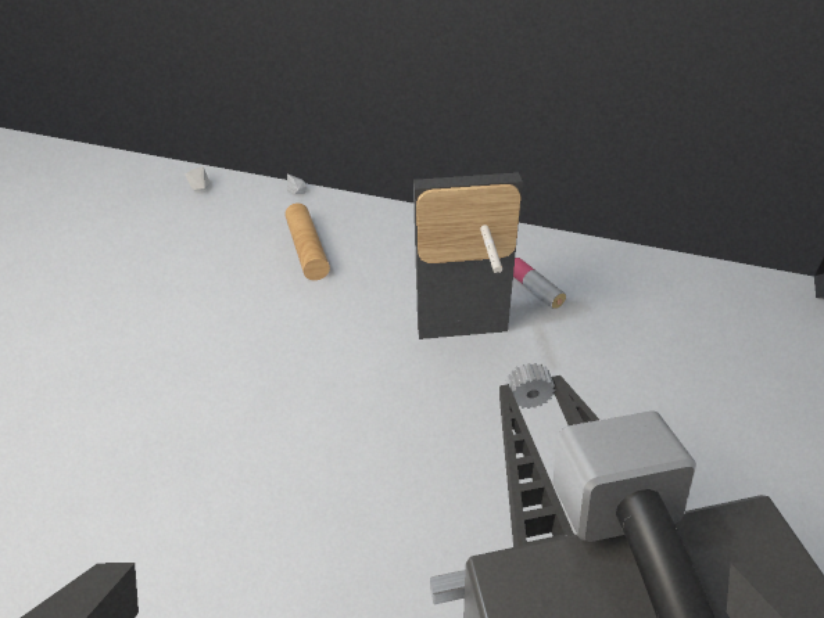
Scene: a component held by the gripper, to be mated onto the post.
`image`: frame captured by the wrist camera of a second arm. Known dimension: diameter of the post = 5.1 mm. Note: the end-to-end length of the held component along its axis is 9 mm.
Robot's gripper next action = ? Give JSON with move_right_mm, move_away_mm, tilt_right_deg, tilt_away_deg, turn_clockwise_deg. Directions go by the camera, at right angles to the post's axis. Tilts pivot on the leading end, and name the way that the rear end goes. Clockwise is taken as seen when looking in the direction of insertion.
{"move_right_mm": 2.2, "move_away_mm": 2.3, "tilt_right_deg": 0, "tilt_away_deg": 0, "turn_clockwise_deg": 0}
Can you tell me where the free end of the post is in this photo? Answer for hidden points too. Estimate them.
(498, 270)
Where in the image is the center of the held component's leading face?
(527, 378)
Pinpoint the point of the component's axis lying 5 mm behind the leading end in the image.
(530, 386)
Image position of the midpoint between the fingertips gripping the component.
(529, 384)
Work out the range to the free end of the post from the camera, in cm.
33.9 cm
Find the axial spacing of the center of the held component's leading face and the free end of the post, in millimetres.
80 mm
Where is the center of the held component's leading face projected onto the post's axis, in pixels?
(533, 380)
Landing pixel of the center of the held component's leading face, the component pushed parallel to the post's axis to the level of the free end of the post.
(493, 268)
